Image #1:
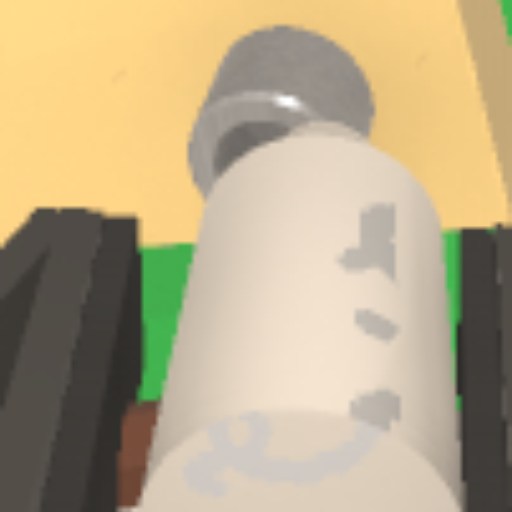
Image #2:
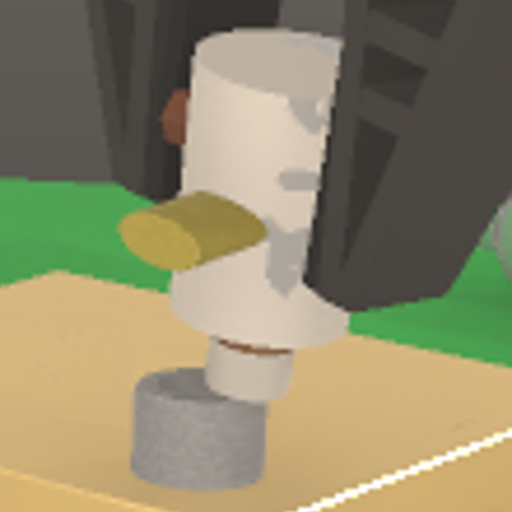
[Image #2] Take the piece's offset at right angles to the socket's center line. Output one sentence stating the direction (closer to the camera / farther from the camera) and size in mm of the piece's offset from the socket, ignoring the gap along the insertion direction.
The piece is 2 mm closer to the camera.
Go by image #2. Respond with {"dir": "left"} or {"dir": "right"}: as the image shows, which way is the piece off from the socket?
{"dir": "right"}
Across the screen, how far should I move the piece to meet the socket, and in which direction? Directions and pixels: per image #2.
4 mm to the left
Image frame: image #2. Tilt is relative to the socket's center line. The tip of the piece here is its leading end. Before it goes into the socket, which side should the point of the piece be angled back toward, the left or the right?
It should be angled back toward the right.
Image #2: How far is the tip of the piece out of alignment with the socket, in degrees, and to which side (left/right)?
6 degrees, left
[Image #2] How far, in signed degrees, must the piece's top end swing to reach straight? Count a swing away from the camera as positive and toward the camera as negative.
+7°
